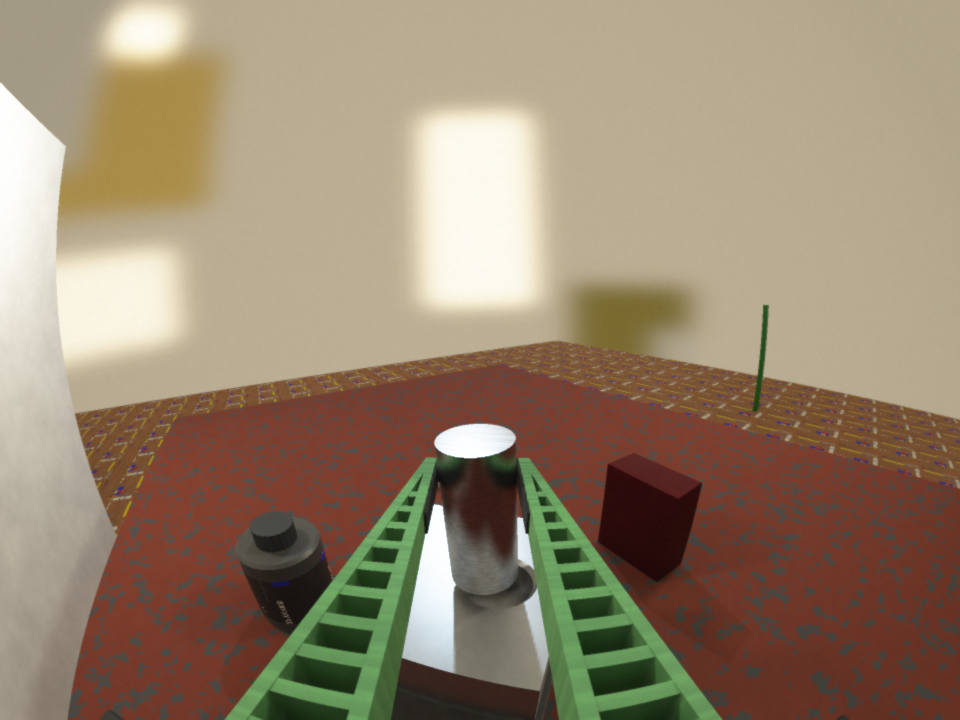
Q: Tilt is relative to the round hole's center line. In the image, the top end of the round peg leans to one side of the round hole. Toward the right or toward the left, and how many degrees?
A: Toward the left, 2°

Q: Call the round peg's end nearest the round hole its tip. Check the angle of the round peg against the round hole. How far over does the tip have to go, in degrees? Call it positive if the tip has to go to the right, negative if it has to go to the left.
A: -2°

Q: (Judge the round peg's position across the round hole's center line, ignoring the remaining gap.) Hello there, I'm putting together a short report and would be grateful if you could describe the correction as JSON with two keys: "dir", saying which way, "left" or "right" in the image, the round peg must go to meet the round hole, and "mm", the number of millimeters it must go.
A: {"dir": "right", "mm": 5.5}

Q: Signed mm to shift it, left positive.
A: -5.5 mm

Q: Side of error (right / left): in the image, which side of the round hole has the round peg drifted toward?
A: Left
